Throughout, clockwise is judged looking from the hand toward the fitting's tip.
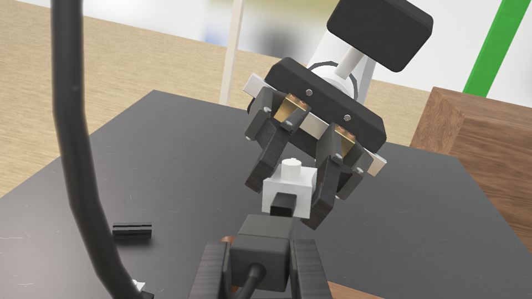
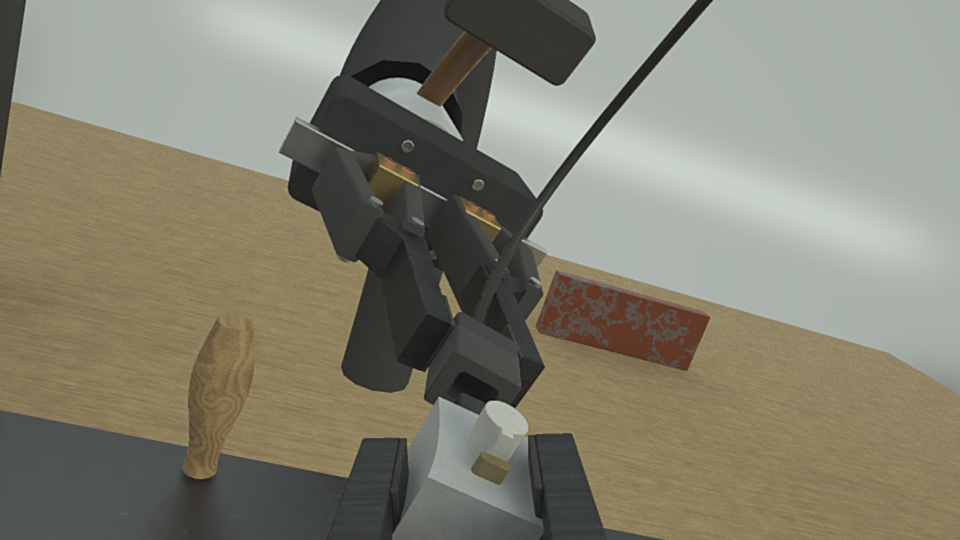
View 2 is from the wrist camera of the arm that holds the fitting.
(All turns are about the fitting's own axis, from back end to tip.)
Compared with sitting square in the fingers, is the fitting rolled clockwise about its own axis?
yes
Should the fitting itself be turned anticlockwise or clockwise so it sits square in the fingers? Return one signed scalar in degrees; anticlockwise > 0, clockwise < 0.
29.0
